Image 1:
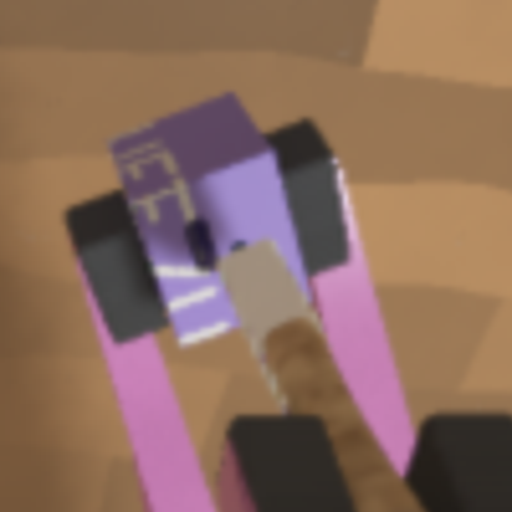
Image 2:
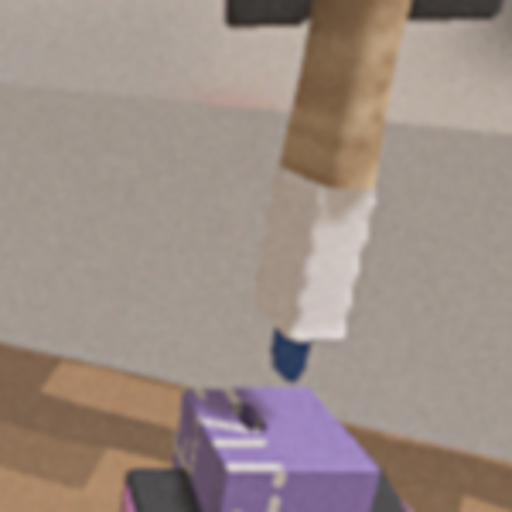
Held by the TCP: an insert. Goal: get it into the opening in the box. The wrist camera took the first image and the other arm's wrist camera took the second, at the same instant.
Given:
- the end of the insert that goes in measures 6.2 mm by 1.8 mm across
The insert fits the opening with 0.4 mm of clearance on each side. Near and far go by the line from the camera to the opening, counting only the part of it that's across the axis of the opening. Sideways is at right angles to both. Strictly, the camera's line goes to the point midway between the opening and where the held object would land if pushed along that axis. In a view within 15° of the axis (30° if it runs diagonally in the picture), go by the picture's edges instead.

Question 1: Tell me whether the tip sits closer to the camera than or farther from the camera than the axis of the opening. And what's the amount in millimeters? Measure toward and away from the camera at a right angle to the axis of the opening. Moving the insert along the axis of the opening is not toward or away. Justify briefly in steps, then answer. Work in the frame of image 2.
Image 2: tip at (284, 374), opening at (248, 417)
Image 1: tip at (242, 257), opening at (202, 246)
Let g be the gap along the axis, d the offset away from image 2's camera, and s the offset to the right in image 2
s ≈ 2.8 mm
In image 2 it looks 5.1 mm out along the axis: 0.9 g + 0.43 d - 0.01 s = 5.1
In image 1 it looks 2.8 mm out along the axis: 0.53 g - 0.74 d + 0.41 s = 2.8
Solving: g = 5.0 mm, d = 1.4 mm
So: farther, 1.4 mm

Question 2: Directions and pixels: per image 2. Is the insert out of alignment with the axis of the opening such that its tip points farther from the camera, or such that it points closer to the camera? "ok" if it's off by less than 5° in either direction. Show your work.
If it were straight, the insert would be seen about 67° from end-on
It's seen about 67° from end-on
Its back end leans 67 - 67 = 0°
So: ok

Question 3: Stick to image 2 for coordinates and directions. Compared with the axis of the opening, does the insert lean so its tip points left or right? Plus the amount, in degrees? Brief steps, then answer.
Tip at (284, 374)
30 mm back along its center line: (344, 71)
If it were straight, that would be at (343, 71)
The difference has a component of 1.4 px right
At about 11.97 px/mm, that's 1.4 / 11.97 = 0.1 mm
Its back end leans asin(0.1 / 30) = 0° that way
So: 0°
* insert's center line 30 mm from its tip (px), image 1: (339, 439)
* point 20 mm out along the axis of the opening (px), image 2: (280, 235)
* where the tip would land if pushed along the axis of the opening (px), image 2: (276, 416)
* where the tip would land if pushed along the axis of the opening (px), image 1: (230, 234)
